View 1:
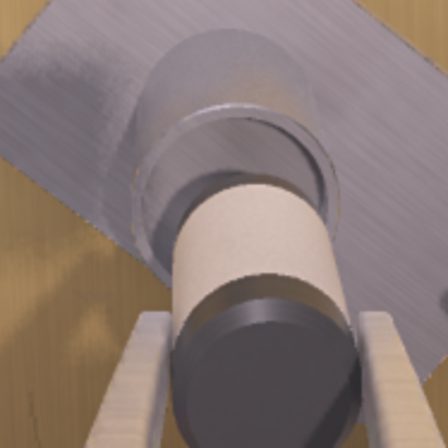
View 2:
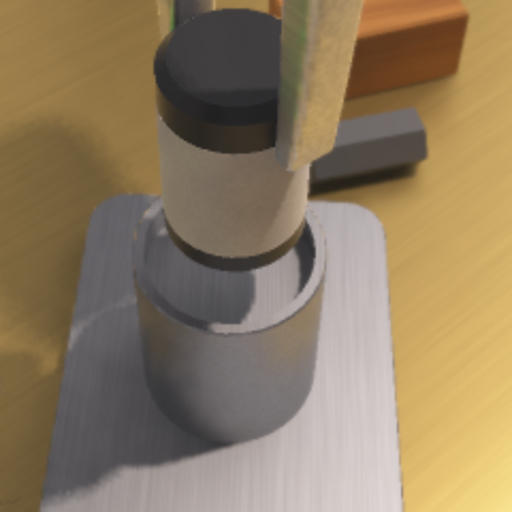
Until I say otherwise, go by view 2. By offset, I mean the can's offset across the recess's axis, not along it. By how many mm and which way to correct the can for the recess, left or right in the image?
1.0 mm left
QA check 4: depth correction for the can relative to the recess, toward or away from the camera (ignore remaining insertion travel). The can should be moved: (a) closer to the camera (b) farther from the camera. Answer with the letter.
b
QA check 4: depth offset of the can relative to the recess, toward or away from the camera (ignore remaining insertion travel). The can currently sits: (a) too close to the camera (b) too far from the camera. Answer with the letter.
a
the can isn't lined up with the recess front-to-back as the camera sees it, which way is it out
forward, toward the camera
